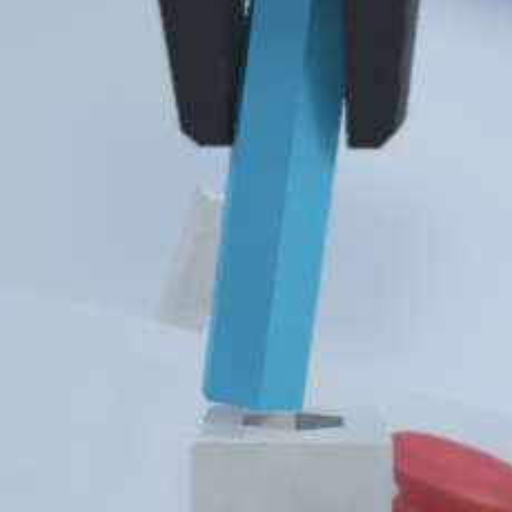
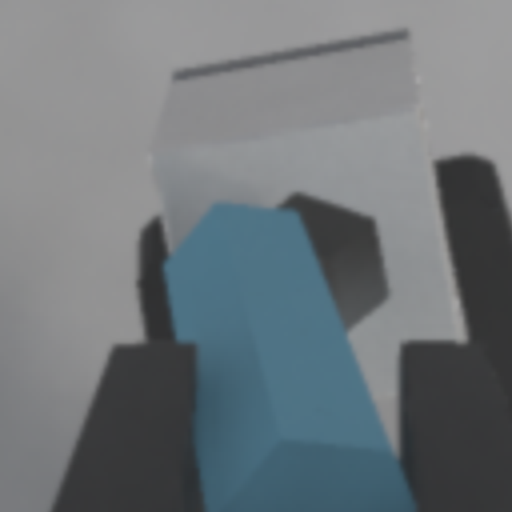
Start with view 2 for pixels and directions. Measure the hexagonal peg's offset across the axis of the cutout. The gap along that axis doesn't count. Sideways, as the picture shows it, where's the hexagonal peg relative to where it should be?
Too far left
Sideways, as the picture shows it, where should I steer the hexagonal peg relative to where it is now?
Further right
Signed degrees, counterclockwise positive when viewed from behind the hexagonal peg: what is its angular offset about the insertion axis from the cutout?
+10
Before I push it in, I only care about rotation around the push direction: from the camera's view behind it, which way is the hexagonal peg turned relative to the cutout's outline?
Counterclockwise
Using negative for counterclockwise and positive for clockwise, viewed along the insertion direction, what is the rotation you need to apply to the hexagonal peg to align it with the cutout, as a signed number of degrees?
+10°
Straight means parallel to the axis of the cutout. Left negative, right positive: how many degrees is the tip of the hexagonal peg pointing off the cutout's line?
-7°
